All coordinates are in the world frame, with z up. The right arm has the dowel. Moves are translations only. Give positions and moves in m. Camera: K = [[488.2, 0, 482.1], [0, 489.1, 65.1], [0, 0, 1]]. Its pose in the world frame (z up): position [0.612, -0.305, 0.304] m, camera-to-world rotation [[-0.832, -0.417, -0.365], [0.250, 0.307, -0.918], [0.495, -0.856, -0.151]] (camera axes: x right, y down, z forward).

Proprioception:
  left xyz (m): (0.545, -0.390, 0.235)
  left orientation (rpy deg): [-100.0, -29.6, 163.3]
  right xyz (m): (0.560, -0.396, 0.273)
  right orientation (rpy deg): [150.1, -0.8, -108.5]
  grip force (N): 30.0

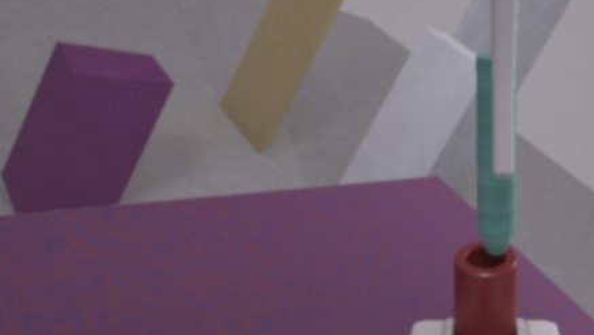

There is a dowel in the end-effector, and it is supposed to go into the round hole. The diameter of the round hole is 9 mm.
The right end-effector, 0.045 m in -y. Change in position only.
(0.000, -0.045, 0.000)
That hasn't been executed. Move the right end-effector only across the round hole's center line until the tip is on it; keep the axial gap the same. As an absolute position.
(0.562, -0.395, 0.272)
